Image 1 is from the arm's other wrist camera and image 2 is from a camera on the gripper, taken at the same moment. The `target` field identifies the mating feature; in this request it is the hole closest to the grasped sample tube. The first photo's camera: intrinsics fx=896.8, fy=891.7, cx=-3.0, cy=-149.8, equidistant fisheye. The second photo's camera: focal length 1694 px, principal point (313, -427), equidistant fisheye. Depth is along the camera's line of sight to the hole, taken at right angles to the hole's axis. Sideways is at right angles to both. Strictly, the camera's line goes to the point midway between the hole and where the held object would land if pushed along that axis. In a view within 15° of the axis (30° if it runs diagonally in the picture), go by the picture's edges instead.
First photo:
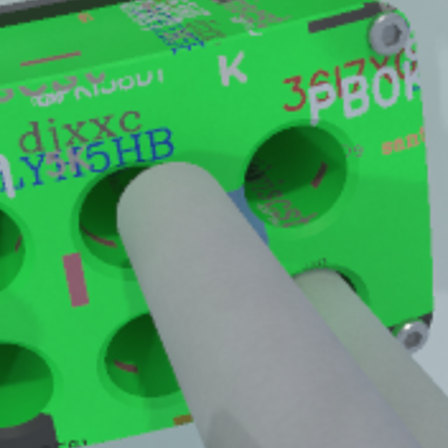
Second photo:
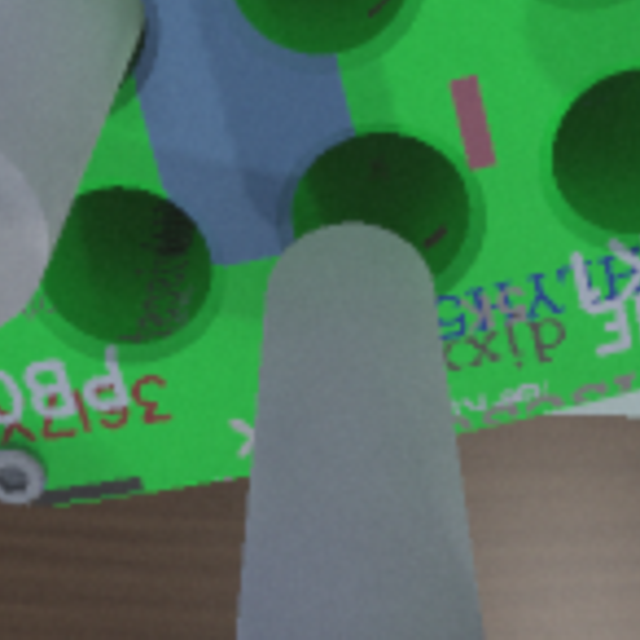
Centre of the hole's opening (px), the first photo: (137, 221)
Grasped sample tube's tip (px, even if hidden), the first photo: (169, 210)
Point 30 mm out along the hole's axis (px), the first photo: (179, 314)
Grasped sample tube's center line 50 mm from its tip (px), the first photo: (277, 400)
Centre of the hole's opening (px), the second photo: (381, 220)
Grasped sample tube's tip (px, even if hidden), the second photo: (350, 295)
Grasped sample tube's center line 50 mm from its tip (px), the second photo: (358, 592)
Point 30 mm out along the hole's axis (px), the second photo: (392, 357)
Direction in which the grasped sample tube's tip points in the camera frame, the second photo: [0.01, -0.01, 1.00]
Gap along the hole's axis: 7.2 mm
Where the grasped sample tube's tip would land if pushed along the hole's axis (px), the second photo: (349, 265)
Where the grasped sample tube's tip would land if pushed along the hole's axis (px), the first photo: (160, 192)

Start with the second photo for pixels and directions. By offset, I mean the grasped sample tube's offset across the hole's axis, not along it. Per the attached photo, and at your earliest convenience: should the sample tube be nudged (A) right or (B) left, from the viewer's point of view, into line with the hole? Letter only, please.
A

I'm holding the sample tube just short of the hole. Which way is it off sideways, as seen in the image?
Left.

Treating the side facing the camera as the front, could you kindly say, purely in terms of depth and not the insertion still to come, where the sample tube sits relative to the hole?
Behind it

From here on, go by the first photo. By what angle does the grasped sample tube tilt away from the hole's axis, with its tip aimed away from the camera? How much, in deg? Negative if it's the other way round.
0
